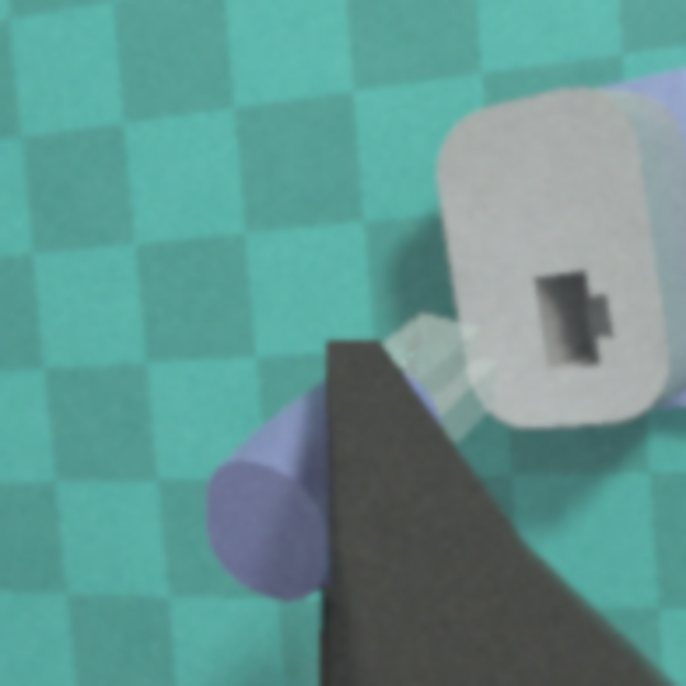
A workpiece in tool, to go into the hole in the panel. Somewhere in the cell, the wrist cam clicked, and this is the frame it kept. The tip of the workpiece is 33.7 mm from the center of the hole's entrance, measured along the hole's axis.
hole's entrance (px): (566, 320)
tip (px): (448, 370)
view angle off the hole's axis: 24°
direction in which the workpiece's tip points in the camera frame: [0.54, -0.36, 0.76]
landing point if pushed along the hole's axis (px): (573, 332)

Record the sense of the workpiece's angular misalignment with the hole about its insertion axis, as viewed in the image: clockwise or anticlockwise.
clockwise

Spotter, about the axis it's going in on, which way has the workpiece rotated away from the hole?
Clockwise

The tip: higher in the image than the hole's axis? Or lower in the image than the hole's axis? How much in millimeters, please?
2 mm lower

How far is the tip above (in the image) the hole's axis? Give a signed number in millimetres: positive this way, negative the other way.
-2
